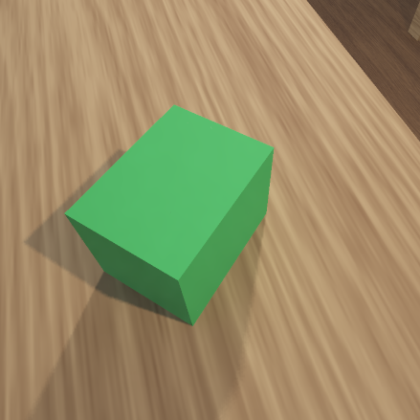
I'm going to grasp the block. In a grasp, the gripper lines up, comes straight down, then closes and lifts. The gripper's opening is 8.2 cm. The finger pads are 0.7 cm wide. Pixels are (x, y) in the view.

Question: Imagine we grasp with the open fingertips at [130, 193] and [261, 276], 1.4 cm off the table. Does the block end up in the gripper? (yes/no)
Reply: yes
